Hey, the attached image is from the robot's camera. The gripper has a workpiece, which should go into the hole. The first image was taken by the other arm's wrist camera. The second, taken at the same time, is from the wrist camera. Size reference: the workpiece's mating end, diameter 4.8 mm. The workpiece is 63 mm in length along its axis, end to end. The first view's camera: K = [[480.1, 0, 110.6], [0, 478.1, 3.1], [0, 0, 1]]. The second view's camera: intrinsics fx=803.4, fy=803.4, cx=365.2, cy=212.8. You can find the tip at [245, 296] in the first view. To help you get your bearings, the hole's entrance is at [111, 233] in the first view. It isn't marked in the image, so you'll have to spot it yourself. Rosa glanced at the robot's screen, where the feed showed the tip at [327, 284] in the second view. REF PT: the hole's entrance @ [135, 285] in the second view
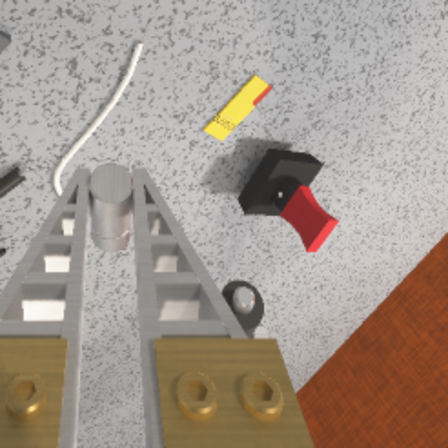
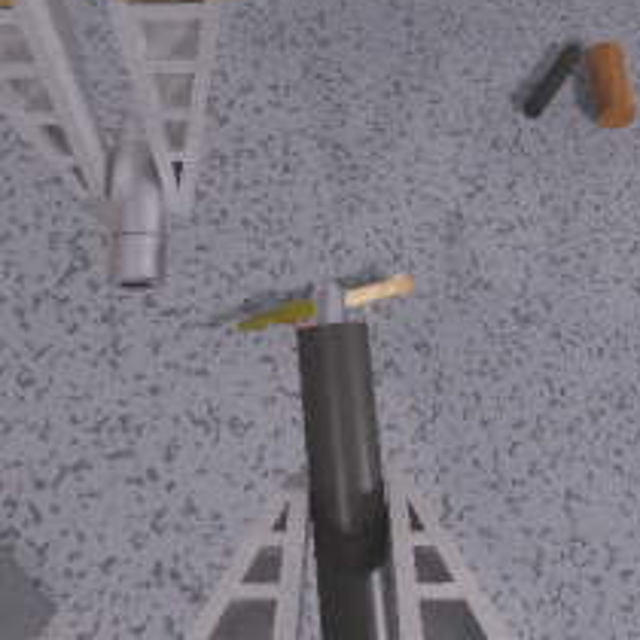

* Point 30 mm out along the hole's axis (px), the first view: [111, 282]
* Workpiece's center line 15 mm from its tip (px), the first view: [237, 313]
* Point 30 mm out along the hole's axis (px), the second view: [128, 479]
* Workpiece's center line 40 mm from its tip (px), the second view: [354, 575]
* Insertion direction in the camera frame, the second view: [-0.05, -0.95, 0.29]
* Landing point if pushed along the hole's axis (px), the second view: [327, 258]
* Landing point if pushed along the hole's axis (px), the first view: [248, 289]
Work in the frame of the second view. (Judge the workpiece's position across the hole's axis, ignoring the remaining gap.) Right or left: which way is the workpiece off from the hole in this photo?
It's off to the right.
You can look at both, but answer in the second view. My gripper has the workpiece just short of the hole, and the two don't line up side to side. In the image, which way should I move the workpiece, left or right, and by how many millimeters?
Left, 29.2 mm
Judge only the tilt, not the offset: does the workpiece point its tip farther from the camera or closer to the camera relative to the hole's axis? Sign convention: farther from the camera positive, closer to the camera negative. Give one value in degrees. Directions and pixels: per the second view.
-3.9
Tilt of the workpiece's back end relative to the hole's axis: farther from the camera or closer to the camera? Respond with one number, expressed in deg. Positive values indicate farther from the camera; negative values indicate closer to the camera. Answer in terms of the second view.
+3.9
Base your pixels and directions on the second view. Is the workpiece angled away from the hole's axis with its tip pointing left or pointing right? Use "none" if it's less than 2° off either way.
Left
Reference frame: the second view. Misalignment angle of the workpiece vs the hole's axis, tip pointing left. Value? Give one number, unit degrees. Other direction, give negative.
+3.8
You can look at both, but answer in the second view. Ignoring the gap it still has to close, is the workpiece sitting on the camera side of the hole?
Yes
